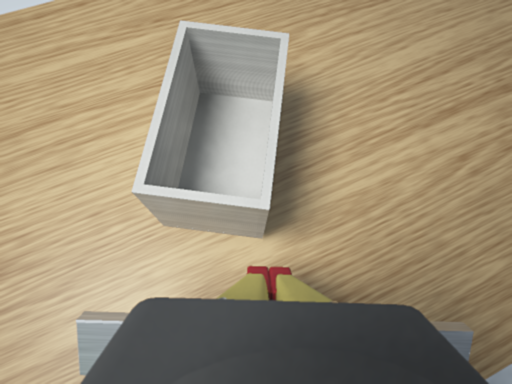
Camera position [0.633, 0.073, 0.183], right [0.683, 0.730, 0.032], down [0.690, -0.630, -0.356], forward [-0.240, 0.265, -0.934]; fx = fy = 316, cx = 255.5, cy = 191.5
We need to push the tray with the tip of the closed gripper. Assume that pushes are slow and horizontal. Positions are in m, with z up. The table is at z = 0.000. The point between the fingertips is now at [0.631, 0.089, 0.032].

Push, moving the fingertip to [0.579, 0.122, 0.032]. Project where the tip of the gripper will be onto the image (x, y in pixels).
[245, 164]

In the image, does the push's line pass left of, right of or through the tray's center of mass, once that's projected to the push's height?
Right of it

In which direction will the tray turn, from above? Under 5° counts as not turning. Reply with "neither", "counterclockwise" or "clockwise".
counterclockwise

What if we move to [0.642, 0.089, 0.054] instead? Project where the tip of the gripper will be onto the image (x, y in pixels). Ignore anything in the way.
[291, 300]

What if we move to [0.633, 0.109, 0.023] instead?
[296, 259]
